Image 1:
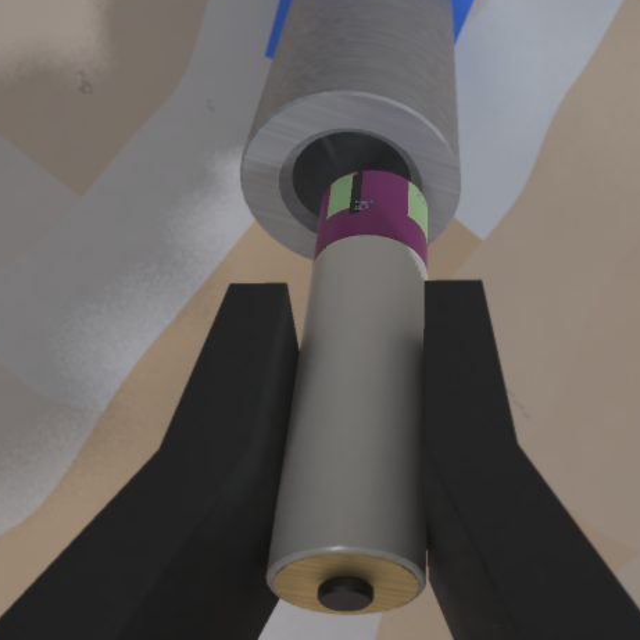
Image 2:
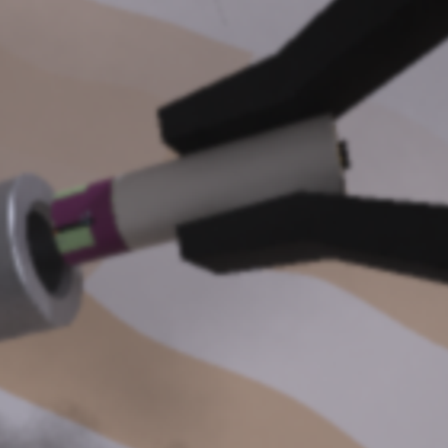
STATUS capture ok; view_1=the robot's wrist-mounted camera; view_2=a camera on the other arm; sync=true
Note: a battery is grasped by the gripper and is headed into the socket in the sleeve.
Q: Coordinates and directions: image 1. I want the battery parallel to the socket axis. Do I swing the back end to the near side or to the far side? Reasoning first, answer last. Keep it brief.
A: Leading end at [374, 209]
50 mm back along its center line: [346, 586]
If it were straight, that would be at [343, 569]
The difference has a component of 18.8 px to the far side
At about 5.59 px/mm, that's 18.8 / 5.59 = 3.4 mm
Its back end leans asin(3.4 / 50) = 4° that way, so its leading end points to the near side
=> near side

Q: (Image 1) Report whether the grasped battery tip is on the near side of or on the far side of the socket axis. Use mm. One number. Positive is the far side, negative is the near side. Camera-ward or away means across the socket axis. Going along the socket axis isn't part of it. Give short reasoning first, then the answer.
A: Image 1: leading end at [374, 209], socket at [351, 188]
Image 2: leading end at [64, 230], socket at [50, 250]
Let g be the gap along the axis, d the offset away from image 1's camera, and s the offset to the right in image 1
s ≈ 3.5 mm
In image 1 it looks 2.3 mm out along the axis: 0.61 g + 0.79 d - 0.02 s = 2.3
In image 2 it looks 3.6 mm out along the axis: 0.92 g + 0.37 d + 0.16 s = 3.6
Solving: g = 3.0 mm, d = 0.7 mm
=> 0.7

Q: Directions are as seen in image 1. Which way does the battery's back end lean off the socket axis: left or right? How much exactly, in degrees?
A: 1° right
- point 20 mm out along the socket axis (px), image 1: [338, 291]
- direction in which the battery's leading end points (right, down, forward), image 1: [-0.01, -0.69, 0.73]
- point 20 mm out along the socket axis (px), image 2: [147, 222]
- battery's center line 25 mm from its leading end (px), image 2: [192, 196]
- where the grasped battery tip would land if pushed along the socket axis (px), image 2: [50, 234]
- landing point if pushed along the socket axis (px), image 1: [375, 195]
